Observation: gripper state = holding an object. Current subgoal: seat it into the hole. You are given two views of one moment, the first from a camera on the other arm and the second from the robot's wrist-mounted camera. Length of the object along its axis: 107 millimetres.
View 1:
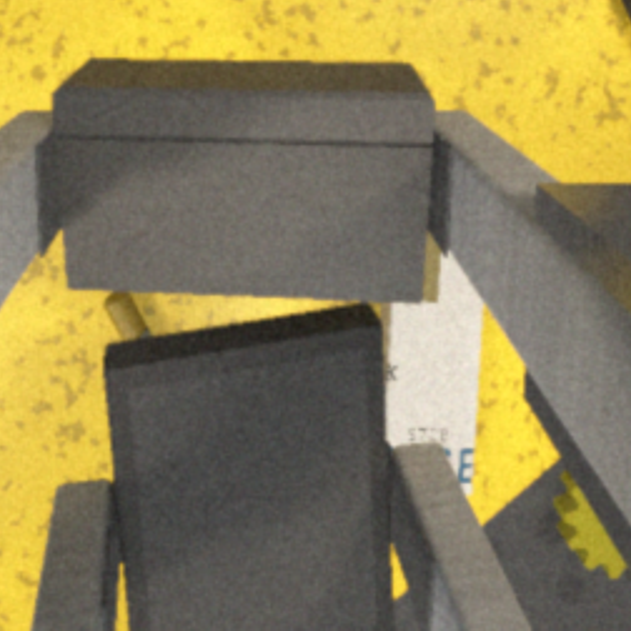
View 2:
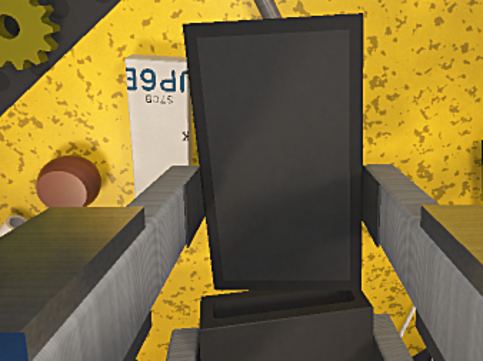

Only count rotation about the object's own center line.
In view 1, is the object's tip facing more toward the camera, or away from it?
toward
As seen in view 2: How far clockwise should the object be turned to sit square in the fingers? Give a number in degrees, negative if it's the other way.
-3
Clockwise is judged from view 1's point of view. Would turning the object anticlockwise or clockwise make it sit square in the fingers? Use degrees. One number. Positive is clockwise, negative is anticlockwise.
+3
